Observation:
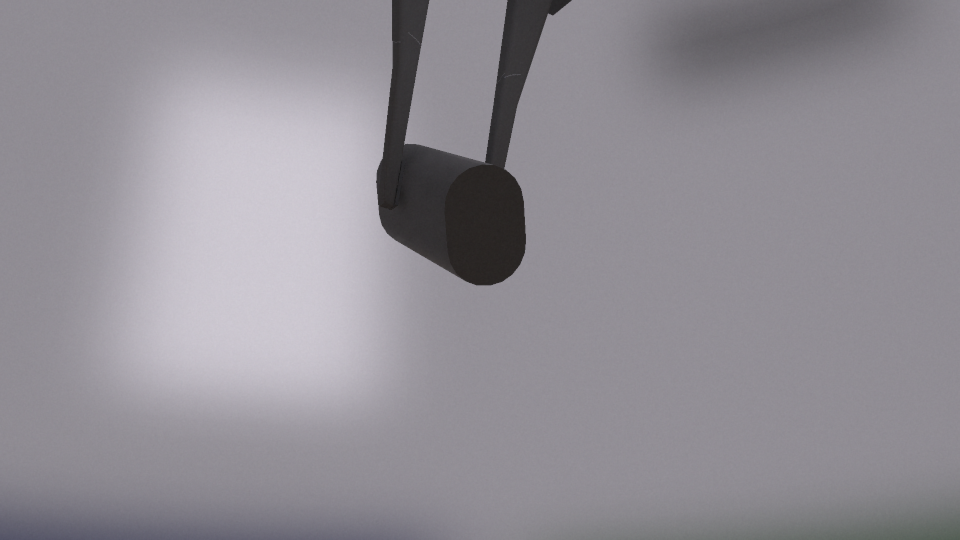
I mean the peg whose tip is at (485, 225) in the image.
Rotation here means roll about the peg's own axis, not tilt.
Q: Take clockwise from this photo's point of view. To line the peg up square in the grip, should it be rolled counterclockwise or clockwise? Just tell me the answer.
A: Clockwise
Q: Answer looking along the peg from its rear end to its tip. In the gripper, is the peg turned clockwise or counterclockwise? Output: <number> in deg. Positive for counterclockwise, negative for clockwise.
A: -23
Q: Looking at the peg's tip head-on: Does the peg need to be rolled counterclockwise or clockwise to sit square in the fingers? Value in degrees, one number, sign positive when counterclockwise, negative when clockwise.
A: -23
